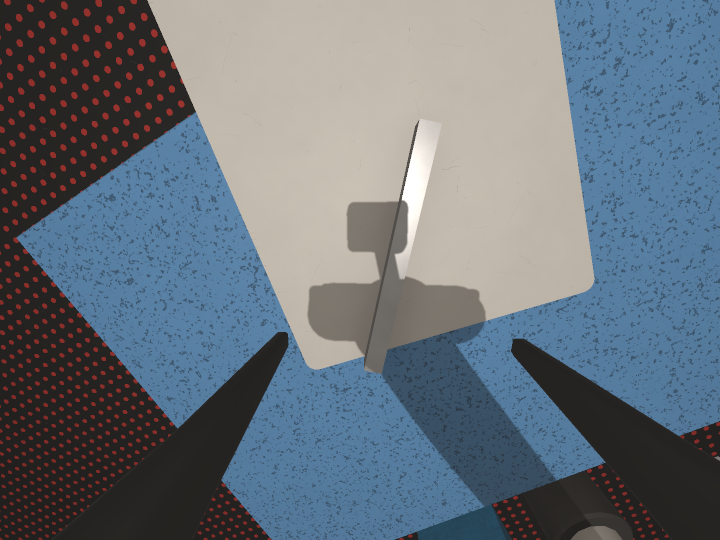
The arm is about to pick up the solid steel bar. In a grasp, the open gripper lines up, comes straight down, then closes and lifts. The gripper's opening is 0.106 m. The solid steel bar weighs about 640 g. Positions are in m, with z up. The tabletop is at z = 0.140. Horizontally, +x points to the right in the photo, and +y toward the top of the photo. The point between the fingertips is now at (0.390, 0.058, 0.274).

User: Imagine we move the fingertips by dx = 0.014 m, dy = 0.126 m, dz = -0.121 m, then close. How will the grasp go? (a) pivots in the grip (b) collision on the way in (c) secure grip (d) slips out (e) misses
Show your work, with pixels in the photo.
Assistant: Open fingertips: (339, 126) and (470, 127)
Their height above the table: 0.013 m
Way in: clear.
The fingers overlap it by 0.007 m from their tips.
Width at the pads: 0.018 m
Once gripped, the pads press on it about 5° from head-on.
Weight: about 640 g
Center of mass: (397, 259), 0.112 m horizontally from the middle of where it's gripped
That's more twist than the pads can resist.
Answer: a
